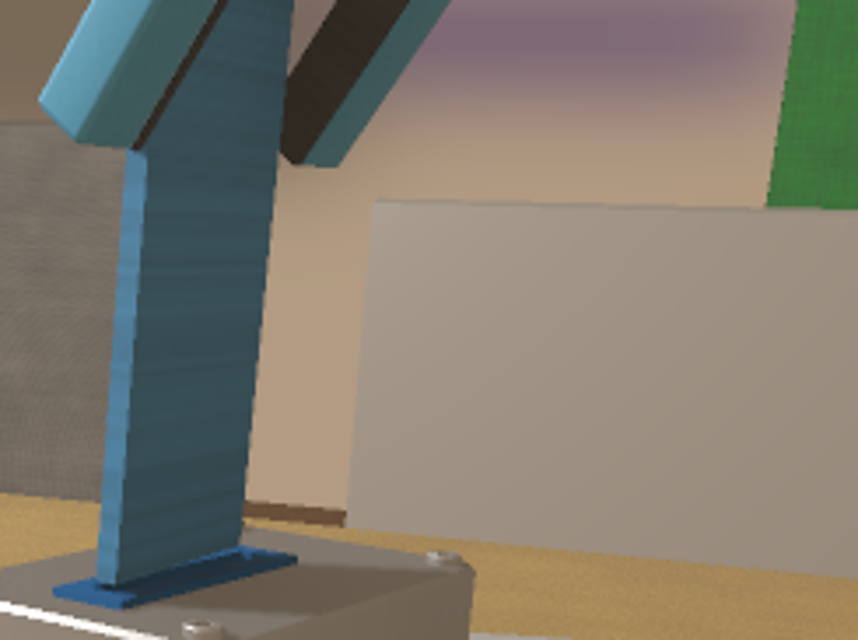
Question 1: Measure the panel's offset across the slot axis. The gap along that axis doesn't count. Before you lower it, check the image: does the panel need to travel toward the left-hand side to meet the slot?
No
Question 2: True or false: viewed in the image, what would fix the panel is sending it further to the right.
True
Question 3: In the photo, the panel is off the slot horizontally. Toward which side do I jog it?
The right side
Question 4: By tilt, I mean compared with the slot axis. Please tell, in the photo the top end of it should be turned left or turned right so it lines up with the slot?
left
